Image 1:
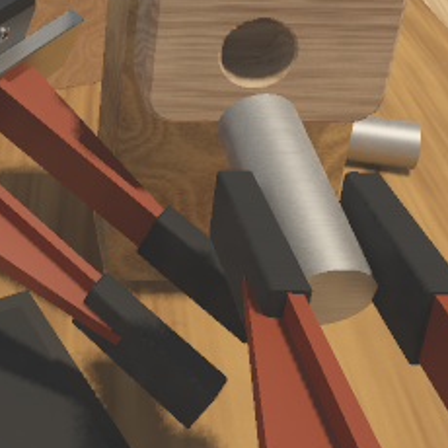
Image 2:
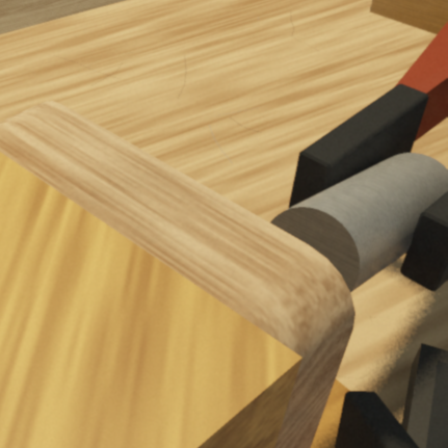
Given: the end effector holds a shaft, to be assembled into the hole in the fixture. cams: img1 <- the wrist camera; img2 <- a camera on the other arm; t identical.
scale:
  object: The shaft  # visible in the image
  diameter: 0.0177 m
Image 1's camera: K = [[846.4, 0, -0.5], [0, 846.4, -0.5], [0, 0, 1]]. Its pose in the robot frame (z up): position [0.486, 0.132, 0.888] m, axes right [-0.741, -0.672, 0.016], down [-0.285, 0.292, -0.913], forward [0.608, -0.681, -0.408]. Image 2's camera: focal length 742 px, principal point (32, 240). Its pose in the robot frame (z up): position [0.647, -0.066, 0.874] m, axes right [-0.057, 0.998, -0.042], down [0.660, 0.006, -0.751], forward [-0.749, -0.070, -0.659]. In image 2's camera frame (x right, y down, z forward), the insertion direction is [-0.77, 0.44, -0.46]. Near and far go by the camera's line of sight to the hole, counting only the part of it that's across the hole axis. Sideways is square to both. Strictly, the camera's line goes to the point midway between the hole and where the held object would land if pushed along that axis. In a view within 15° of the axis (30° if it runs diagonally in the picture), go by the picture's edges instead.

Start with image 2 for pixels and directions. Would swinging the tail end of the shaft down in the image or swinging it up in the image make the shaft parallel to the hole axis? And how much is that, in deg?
Up, 4°
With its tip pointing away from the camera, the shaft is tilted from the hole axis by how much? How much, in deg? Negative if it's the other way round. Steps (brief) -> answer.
Tip at (308, 256)
30 mm back along its center line: (383, 212)
If it were straight, that would be at (402, 184)
The difference has a component of 29.9 px away from the camera
At about 4.33 px/mm, that's 29.9 / 4.33 = 6.9 mm
Its tail end leans asin(6.9 / 30) = 13° that way, so its tip points towards the camera
Answer: -13
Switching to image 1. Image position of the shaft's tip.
(256, 122)
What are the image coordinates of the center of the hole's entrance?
(258, 53)
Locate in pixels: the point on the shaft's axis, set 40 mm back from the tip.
(320, 278)
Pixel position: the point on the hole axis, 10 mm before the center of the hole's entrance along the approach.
(270, 73)
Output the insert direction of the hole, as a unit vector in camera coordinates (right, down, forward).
[-0.01, -0.41, 0.91]
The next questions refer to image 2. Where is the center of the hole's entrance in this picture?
(183, 283)
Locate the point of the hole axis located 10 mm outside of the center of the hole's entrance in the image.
(225, 254)
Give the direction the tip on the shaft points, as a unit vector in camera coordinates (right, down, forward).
[-0.72, 0.28, -0.63]
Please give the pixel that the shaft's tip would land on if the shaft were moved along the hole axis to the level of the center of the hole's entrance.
(214, 328)
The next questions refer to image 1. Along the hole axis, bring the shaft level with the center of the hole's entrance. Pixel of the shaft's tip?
(228, 69)
